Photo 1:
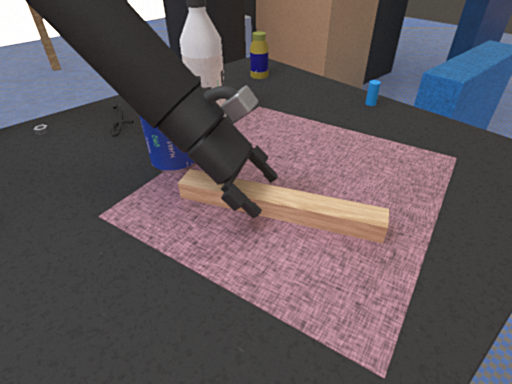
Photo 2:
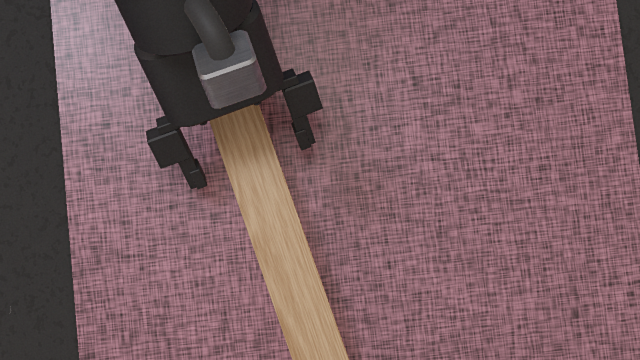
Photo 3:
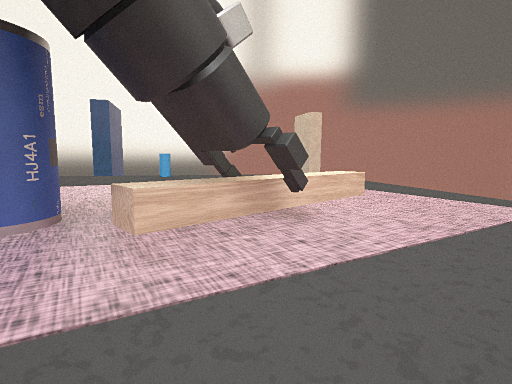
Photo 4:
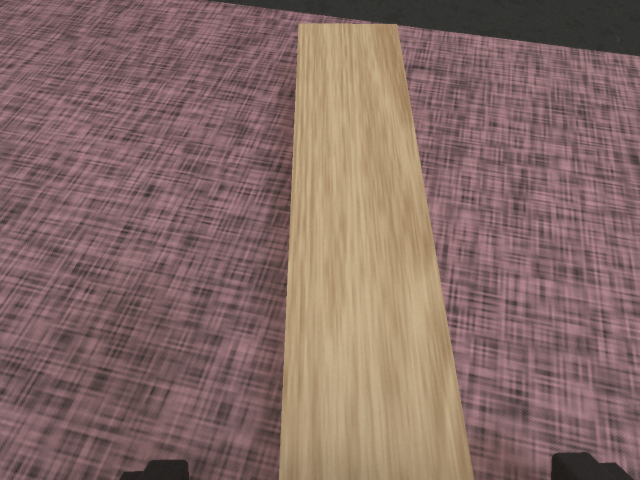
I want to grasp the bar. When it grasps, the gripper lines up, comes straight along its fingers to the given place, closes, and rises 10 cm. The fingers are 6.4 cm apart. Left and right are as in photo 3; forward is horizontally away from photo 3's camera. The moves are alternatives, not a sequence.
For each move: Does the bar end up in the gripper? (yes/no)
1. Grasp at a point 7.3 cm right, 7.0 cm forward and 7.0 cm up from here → no
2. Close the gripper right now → yes
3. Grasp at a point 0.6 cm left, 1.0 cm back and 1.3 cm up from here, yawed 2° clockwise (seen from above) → no
